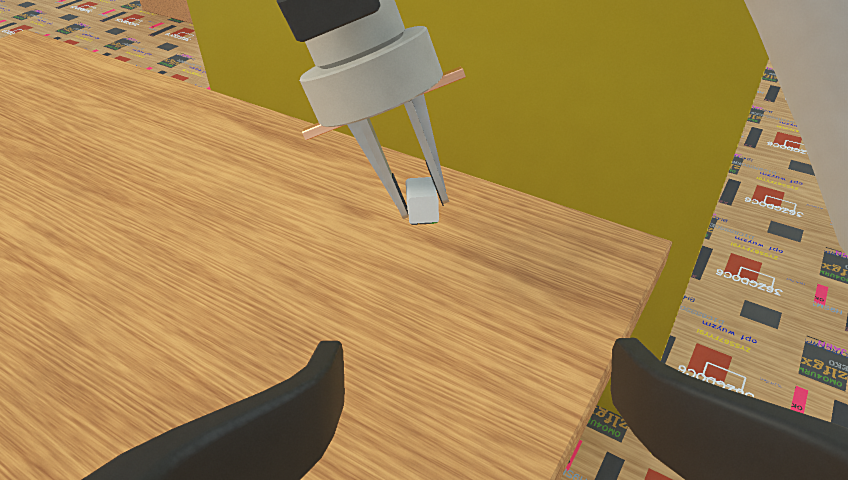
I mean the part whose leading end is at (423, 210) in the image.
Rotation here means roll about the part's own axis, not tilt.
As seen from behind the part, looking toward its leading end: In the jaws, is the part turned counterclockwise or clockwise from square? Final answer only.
counterclockwise
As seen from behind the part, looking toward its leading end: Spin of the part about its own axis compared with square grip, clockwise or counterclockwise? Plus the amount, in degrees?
counterclockwise, 18°
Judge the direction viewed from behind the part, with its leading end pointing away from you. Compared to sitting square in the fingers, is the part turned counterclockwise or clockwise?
counterclockwise
